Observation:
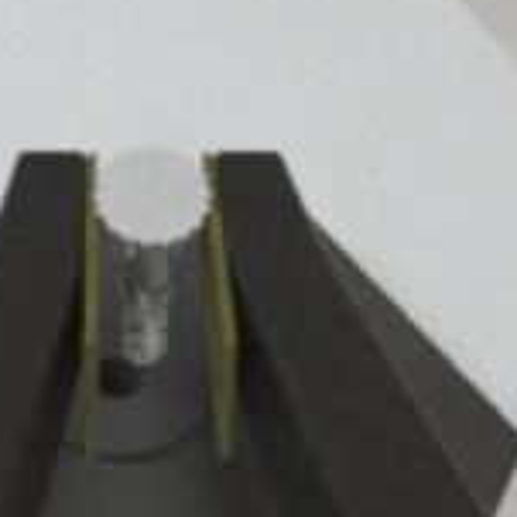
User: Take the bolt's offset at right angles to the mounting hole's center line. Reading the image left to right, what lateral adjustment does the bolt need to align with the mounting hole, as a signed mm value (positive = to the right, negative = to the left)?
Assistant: -2 mm
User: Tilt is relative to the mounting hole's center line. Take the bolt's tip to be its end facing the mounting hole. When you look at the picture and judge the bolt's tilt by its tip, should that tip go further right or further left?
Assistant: The tip should go further left.
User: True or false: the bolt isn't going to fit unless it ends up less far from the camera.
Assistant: False
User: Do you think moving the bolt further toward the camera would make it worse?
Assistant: Yes
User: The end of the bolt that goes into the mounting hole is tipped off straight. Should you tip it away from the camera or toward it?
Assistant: toward
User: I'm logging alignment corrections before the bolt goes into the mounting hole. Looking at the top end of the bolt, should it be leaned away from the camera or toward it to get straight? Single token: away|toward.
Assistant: away
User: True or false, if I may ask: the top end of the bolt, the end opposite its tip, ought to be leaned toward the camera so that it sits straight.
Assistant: False
